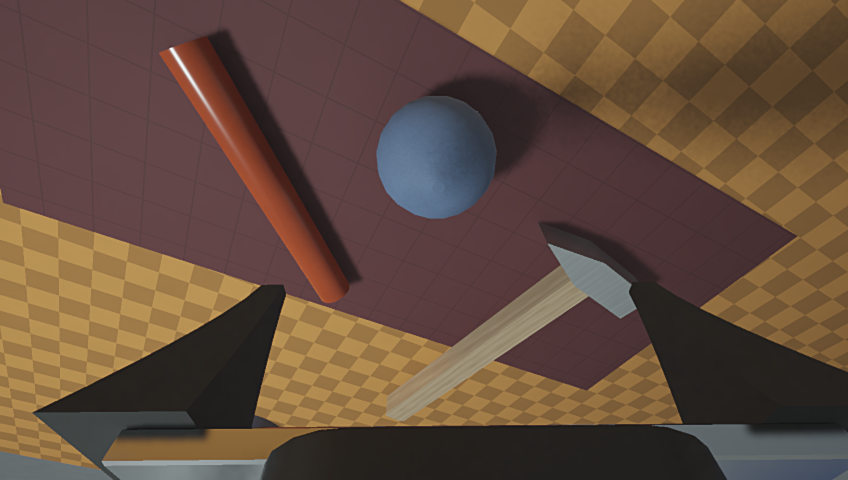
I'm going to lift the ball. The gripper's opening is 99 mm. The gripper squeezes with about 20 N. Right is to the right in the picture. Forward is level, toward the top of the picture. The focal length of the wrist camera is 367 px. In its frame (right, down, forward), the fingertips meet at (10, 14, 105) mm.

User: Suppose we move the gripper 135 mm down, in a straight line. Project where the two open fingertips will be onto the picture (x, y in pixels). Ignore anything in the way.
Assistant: (354, 125) and (523, 124)

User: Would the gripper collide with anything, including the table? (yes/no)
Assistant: yes

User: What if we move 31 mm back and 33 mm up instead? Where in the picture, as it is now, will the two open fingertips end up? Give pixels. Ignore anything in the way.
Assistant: (274, 460) and (647, 457)
